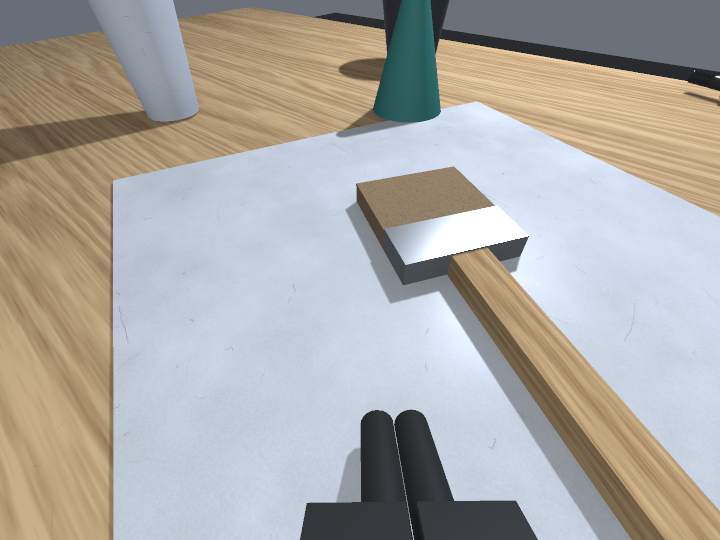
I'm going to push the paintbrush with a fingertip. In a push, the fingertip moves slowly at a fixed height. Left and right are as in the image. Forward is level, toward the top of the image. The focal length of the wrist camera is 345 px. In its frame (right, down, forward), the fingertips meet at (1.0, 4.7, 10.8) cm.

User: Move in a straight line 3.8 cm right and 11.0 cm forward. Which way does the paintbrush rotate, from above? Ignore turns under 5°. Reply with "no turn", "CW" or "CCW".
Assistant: CW

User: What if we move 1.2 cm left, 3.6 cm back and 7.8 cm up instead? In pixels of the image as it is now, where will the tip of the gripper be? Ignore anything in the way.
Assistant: (337, 488)

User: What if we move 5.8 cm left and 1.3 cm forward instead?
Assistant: (220, 382)
